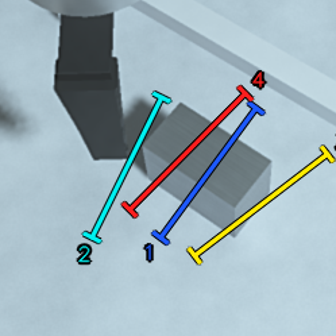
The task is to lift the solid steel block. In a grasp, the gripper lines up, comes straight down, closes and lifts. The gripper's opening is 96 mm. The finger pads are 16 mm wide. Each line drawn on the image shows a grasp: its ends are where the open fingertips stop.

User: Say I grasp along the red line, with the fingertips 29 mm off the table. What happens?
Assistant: It's held firmly, and lifts cleanly.
